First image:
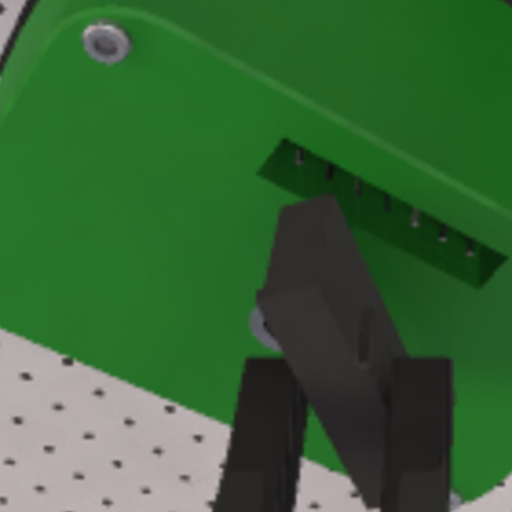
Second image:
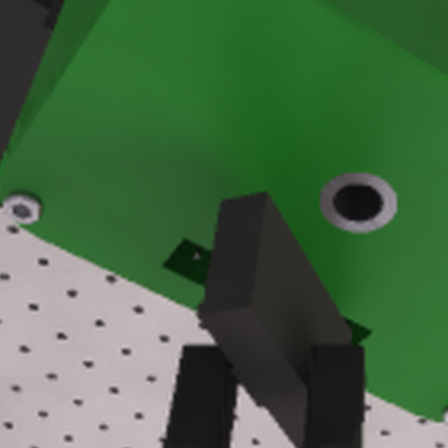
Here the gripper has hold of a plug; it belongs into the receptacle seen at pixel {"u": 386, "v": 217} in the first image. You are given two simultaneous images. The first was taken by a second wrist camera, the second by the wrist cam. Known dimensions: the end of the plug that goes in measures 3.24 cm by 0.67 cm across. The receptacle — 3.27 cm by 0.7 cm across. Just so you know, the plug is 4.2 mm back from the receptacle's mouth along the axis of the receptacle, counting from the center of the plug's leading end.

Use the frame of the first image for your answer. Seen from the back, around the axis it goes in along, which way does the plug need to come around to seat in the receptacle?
Counterclockwise
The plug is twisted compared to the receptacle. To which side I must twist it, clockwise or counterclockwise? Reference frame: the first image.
Counterclockwise
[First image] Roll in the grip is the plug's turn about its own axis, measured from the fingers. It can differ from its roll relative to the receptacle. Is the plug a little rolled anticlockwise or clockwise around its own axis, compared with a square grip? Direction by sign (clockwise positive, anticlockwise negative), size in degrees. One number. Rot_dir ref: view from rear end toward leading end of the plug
-18
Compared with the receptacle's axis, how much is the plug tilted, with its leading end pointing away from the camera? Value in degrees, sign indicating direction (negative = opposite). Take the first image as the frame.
+8
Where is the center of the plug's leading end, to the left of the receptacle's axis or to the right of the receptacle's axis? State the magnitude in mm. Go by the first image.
2.6 mm left
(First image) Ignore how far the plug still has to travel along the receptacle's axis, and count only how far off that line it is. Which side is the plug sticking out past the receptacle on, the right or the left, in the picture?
left
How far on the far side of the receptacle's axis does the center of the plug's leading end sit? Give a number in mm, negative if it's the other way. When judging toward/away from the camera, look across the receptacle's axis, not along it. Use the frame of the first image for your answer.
+10.9
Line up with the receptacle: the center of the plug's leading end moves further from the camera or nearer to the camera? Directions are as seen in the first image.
nearer
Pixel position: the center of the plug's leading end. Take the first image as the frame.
[356, 300]
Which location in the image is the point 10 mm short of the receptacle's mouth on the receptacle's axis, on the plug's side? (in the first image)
[380, 272]
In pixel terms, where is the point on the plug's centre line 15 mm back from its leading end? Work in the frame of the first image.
[346, 376]
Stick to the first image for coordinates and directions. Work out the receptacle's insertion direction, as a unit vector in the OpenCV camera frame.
[-0.01, -0.70, 0.72]
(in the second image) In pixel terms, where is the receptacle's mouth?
[269, 299]
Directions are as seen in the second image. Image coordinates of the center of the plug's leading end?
[290, 268]
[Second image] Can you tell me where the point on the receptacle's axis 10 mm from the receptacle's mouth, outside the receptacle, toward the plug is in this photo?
[263, 348]
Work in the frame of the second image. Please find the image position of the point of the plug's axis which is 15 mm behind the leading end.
[280, 354]
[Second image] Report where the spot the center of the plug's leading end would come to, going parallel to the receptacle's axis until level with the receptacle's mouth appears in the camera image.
[292, 248]
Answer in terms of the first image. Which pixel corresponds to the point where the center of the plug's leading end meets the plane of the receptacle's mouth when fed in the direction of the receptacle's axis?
[358, 278]
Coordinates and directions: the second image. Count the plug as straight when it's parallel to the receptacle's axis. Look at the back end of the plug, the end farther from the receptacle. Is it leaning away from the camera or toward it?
Away
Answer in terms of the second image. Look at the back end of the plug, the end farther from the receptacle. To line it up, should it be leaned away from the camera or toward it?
Toward it
